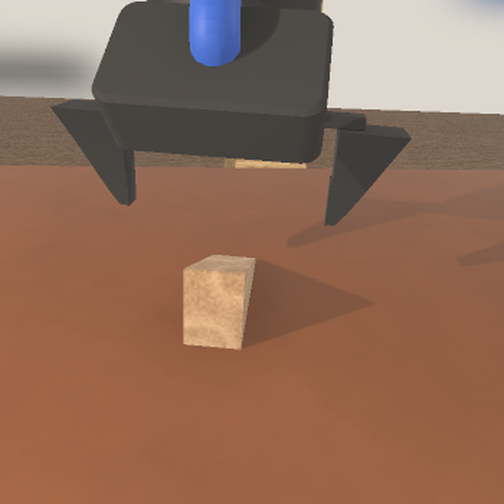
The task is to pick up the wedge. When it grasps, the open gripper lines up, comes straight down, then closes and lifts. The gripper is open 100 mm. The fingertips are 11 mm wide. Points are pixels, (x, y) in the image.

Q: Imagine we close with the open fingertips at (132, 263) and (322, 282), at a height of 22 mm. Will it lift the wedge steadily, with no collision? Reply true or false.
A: true
